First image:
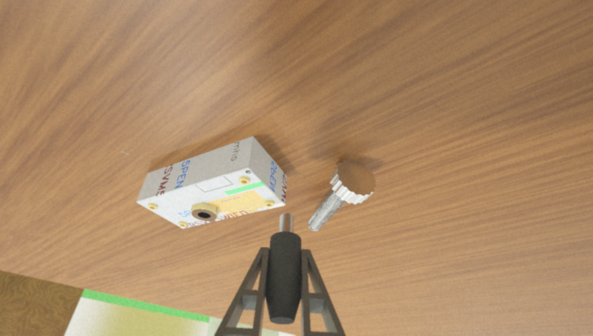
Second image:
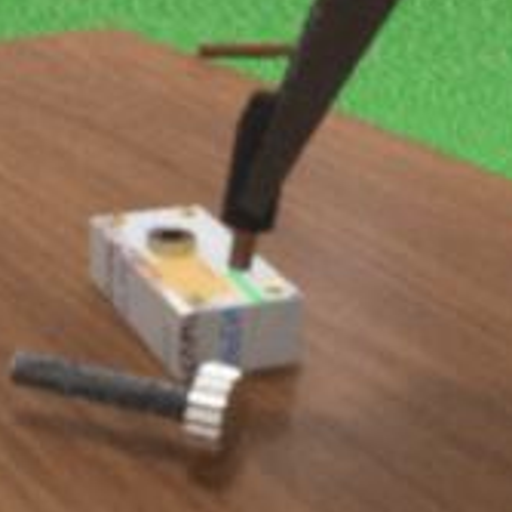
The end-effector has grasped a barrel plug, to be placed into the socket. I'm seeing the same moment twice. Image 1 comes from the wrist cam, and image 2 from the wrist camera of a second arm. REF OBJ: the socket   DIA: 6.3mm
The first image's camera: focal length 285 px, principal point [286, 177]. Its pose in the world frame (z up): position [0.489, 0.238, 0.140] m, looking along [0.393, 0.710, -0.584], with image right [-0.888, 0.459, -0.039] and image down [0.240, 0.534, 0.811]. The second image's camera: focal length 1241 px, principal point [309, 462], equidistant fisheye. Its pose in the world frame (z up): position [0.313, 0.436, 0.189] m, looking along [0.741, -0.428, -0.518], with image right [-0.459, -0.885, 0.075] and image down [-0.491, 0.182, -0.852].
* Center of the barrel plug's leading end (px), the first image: [286, 215]
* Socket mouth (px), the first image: [204, 215]
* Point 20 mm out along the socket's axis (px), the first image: [194, 256]
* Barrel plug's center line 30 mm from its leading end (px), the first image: [283, 290]
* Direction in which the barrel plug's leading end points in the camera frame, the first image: [0.04, -0.74, 0.67]
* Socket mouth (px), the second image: [171, 235]
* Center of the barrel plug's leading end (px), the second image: [238, 269]
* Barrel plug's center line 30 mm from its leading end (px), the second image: [262, 138]
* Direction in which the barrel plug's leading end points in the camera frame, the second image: [-0.19, 0.84, 0.51]
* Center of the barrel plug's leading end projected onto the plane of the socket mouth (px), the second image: [236, 305]
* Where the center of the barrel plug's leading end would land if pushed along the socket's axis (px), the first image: [287, 197]
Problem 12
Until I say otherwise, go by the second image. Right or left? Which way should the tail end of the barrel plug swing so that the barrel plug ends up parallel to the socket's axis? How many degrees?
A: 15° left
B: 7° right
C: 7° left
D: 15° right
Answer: C
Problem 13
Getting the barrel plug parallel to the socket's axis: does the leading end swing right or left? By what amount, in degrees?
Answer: Right, 7°
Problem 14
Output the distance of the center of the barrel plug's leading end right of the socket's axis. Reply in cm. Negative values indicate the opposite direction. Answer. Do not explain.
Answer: 1.59
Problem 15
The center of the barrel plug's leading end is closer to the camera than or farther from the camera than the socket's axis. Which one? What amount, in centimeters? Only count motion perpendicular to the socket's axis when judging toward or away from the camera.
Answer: Closer, 4.08 cm
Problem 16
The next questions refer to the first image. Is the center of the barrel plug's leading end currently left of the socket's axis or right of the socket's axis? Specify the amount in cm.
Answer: Right, 3.55 cm
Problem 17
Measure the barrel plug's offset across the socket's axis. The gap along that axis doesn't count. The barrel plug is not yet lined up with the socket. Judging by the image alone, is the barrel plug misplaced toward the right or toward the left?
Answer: Toward the right
